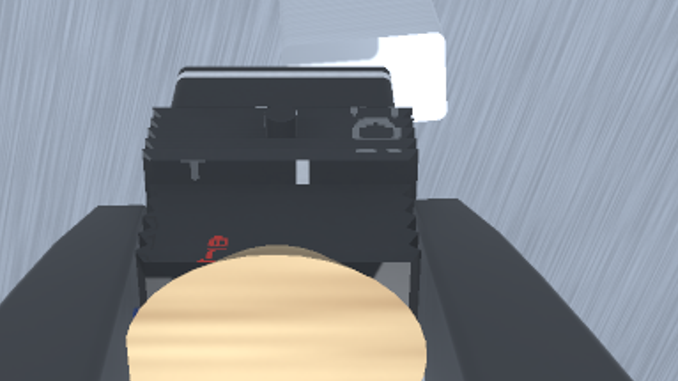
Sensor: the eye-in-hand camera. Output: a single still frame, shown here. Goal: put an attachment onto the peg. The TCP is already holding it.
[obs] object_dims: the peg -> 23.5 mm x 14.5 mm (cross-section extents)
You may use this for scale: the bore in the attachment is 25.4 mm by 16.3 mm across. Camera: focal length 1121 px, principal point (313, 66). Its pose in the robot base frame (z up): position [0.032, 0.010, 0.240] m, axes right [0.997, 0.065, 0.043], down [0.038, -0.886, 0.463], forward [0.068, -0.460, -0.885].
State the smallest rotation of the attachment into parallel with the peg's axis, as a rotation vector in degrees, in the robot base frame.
[0, 2, 0]

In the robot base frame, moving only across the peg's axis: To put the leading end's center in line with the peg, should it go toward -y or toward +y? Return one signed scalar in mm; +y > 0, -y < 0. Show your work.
Move to the right ≈ 12.0 mm, along [0.99, 0.16, 0.00]
Move further from the camera ≈ -0.3 mm, along [0.16, -0.99, 0.00]
y: 12.0 × 0.16 + -0.3 × -0.99 = 2.2 mm
Final answer: 2.2

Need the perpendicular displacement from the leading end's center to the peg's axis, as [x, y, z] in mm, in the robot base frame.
[11.8, 2.3, 0.0]

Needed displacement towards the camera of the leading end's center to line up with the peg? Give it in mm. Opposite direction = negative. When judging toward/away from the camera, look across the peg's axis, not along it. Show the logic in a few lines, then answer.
Leading end at (285, 128), peg at (365, 83)
Gap along the axis ≈ 9.6 mm
Pushed straight on, it lands at (283, 94)
Its miss has a component of 1.9 px further from the camera
Scale that way ≈ 6.03 px/mm
Offset = 1.9 / 6.03 = 0.3 mm
Final answer: 0.3

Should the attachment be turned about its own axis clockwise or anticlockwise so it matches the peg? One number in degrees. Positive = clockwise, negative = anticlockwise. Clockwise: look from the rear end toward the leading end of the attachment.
-5

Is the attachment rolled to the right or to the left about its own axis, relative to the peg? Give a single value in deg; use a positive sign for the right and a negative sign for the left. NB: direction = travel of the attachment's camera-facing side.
5

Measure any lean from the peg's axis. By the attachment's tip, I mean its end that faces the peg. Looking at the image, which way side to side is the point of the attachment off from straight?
Right

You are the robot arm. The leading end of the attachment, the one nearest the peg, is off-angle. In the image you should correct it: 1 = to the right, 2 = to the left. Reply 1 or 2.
2
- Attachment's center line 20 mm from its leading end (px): (281, 212)
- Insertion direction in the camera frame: [-0.04, -0.46, 0.89]
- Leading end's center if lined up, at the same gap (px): (371, 116)
